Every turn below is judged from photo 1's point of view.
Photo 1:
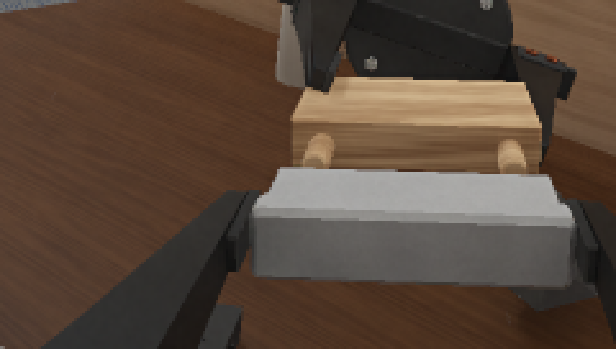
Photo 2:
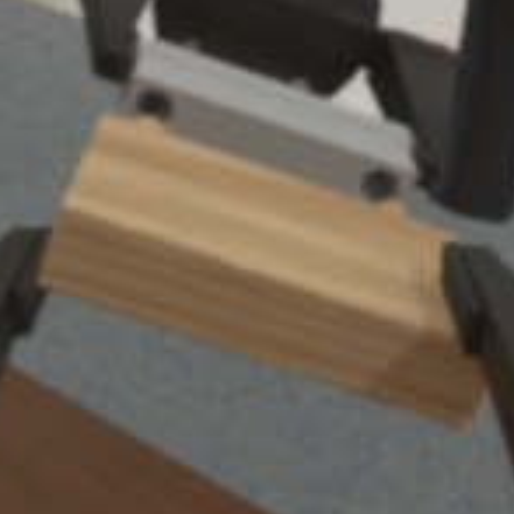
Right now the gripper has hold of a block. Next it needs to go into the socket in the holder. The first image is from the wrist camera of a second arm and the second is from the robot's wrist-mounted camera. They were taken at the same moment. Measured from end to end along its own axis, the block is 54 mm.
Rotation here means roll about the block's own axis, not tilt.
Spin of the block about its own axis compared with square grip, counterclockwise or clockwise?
Counterclockwise
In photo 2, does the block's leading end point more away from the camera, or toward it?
Away
